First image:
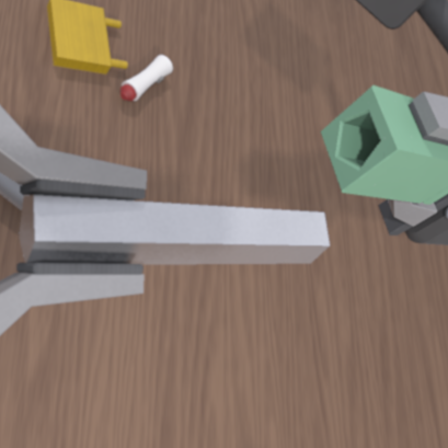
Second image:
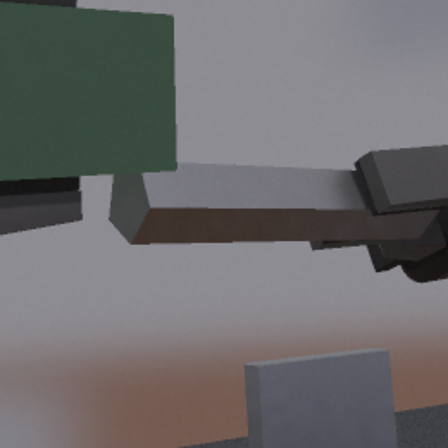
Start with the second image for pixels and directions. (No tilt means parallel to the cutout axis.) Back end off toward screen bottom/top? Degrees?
Toward screen bottom, 4°

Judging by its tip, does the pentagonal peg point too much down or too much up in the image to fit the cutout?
up

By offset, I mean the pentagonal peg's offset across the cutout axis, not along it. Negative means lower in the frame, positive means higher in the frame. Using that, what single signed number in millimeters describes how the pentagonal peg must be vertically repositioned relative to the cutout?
+17.4 mm

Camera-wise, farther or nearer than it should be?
Farther
